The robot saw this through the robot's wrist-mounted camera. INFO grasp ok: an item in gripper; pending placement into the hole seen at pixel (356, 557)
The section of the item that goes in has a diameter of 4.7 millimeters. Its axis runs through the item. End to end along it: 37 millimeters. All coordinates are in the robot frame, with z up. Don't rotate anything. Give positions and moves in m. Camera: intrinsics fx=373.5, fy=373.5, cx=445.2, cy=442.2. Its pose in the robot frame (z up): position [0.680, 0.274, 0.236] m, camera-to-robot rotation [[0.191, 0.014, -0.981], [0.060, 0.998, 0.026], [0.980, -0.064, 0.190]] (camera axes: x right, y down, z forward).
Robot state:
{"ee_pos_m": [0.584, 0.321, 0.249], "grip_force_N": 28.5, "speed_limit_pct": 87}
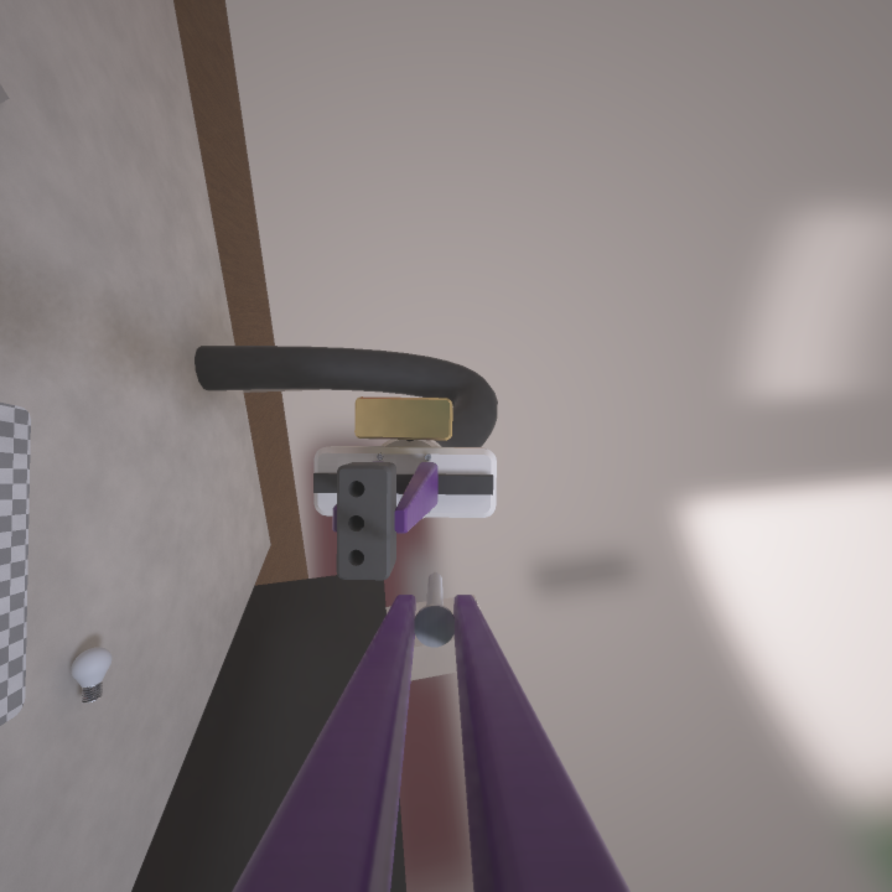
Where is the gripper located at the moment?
[0.584, 0.321, 0.249]

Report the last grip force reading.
28.5 N

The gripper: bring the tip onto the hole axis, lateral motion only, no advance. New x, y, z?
[0.578, 0.319, 0.219]
